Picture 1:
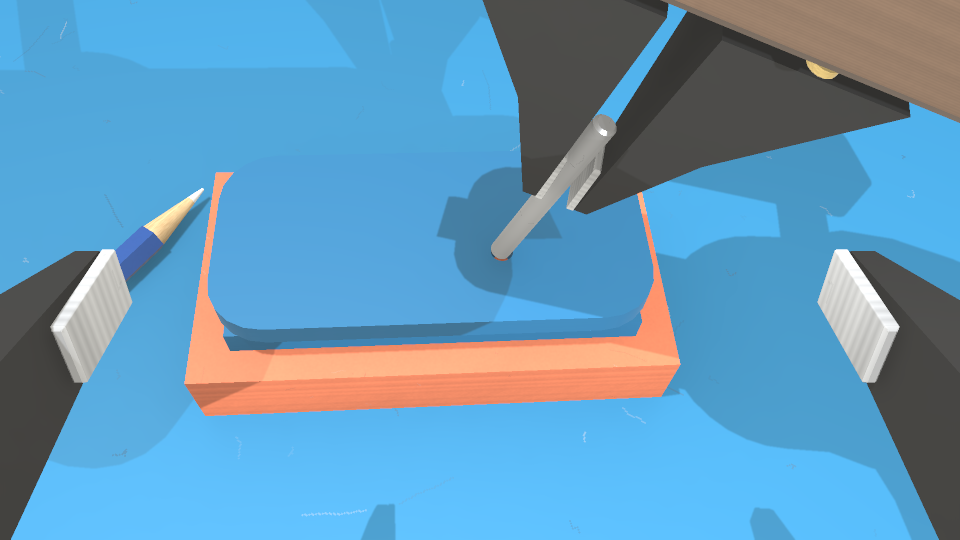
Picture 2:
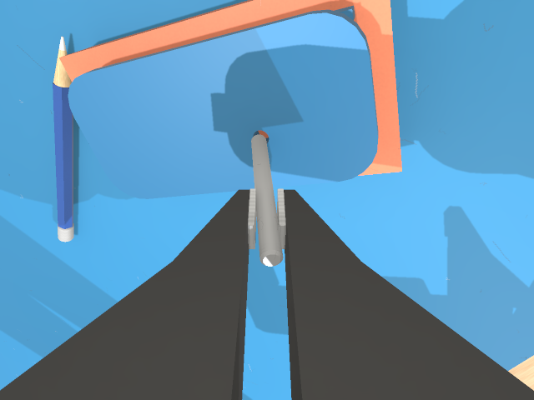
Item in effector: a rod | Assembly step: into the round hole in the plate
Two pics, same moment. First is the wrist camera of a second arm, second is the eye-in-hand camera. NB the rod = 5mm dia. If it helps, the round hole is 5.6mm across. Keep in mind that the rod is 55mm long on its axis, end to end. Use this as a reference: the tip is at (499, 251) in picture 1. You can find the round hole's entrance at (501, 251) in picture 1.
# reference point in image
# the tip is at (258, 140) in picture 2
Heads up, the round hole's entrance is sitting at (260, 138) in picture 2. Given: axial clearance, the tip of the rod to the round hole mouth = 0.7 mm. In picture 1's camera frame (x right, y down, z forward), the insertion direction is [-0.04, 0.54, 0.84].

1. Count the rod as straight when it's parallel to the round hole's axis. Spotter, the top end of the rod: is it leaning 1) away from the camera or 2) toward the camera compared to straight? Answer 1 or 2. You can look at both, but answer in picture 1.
2

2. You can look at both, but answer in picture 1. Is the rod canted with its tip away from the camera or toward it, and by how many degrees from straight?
Tip away from the camera, 4°

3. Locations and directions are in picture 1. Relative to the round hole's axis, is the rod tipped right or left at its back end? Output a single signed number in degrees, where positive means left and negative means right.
-18

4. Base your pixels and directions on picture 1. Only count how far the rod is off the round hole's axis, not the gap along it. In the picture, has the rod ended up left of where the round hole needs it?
Yes

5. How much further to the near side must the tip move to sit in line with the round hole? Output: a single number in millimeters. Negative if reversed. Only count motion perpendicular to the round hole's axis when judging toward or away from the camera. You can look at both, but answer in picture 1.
-0.5
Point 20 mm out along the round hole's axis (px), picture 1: (508, 202)
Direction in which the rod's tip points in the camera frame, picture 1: [-0.34, 0.42, 0.84]
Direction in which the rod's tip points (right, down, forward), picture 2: [-0.07, -0.60, 0.79]
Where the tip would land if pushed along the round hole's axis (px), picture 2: (259, 139)
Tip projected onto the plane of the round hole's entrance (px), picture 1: (499, 252)

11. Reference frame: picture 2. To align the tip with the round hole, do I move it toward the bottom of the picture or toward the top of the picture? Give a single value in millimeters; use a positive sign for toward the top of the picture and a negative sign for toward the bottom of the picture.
+0.6

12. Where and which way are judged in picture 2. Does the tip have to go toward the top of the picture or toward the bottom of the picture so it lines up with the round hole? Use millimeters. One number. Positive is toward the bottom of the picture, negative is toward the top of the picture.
-0.6

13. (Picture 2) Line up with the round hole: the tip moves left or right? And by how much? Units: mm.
0.6 mm right
